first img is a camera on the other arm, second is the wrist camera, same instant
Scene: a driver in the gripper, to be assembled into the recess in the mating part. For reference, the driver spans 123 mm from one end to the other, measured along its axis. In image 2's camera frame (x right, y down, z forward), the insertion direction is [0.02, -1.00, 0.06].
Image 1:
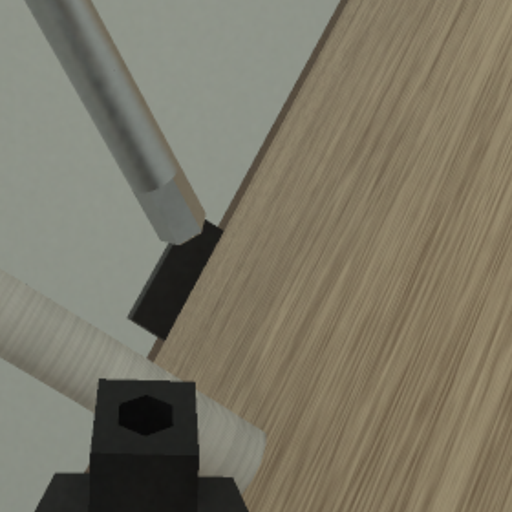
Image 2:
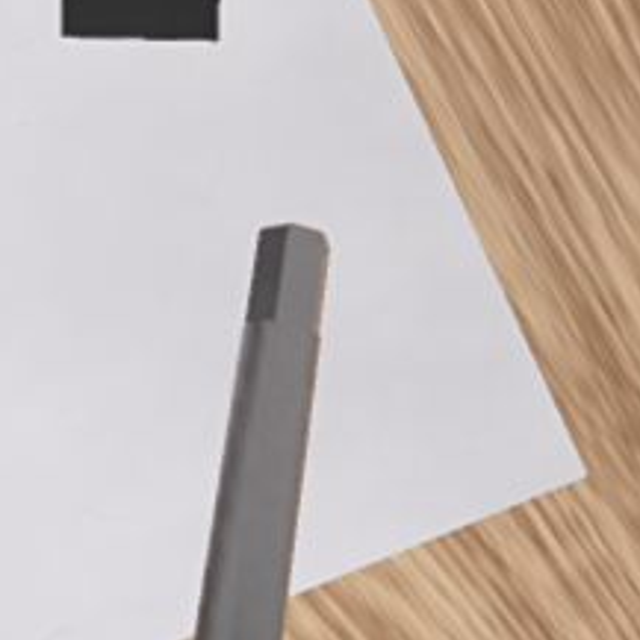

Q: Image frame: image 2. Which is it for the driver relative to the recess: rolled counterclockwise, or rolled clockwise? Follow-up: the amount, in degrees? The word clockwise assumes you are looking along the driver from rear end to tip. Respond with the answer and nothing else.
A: clockwise, 16°
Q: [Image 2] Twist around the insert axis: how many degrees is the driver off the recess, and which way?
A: 16°, clockwise
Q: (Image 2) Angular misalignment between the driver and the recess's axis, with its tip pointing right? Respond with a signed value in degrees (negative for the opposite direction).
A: 8
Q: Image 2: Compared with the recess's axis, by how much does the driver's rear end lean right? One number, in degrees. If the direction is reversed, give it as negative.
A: -8
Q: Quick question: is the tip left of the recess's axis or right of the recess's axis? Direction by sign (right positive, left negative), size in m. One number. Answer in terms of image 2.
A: 0.0152
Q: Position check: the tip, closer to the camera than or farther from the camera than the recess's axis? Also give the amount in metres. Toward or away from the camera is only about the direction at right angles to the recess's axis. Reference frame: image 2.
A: farther, 0.0049 m
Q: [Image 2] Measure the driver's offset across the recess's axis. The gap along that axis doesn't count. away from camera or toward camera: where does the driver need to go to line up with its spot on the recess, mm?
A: toward camera, 4.9 mm
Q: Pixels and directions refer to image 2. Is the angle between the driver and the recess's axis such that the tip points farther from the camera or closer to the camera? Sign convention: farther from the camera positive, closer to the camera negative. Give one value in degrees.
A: 27
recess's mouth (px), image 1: (145, 414)
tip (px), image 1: (184, 229)
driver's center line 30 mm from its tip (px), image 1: (89, 56)
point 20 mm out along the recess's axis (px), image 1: (149, 275)
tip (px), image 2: (295, 234)
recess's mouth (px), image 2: (143, 39)
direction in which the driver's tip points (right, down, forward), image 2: [0.17, -0.85, 0.50]
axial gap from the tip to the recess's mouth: 0.0188 m
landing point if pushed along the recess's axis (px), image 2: (299, 43)
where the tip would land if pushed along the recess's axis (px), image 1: (180, 347)
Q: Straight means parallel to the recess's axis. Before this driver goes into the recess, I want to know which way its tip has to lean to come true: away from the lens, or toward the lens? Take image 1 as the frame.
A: Toward the lens
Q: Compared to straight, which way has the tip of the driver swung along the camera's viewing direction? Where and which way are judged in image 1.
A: Away from the camera
